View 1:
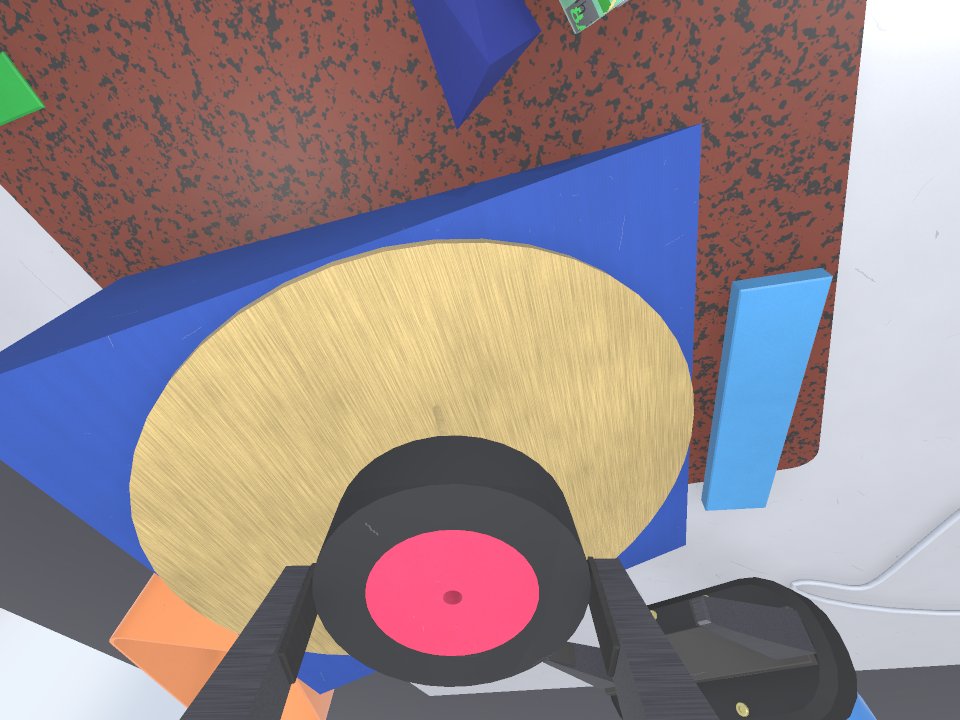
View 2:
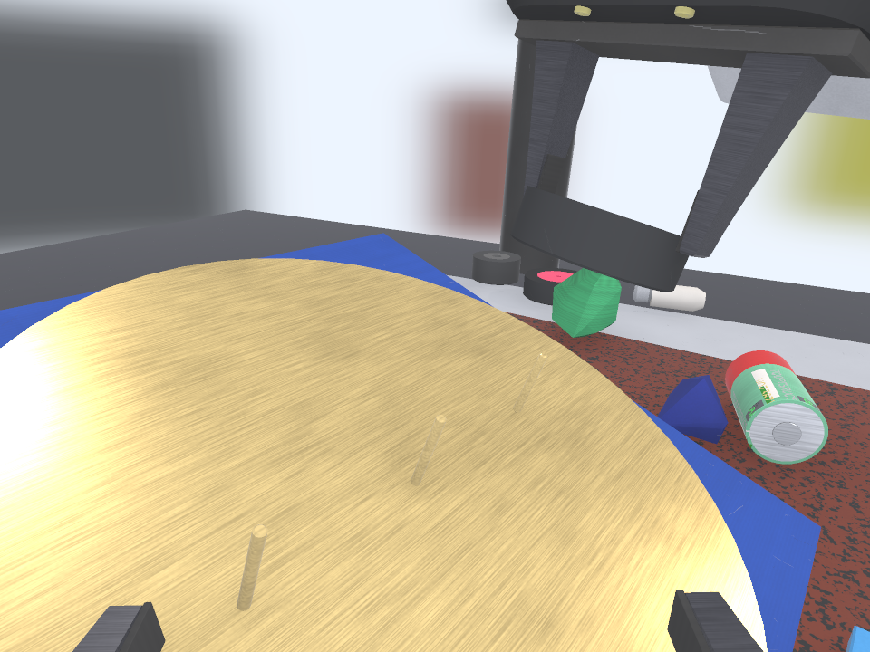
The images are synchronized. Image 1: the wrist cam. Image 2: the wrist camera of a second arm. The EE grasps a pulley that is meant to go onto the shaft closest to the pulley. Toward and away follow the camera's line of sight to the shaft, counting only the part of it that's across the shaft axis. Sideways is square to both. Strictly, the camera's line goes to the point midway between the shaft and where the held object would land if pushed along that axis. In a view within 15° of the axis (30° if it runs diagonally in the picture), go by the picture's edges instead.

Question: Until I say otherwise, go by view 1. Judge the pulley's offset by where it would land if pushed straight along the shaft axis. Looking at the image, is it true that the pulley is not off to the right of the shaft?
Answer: Yes

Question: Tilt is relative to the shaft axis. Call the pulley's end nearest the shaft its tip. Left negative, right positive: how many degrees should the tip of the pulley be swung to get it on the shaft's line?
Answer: -11°

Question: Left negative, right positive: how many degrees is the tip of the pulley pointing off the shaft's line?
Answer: 11°

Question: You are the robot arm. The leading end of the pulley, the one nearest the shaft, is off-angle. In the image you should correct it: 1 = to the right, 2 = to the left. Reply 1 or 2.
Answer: 2

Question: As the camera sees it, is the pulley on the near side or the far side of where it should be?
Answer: the near side

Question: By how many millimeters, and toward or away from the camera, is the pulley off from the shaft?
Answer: 9.6 mm toward the camera.

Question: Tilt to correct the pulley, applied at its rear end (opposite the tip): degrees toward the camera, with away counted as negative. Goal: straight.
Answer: -12°

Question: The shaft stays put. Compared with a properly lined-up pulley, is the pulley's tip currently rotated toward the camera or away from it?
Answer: The tip is rotated 12° away from the camera.
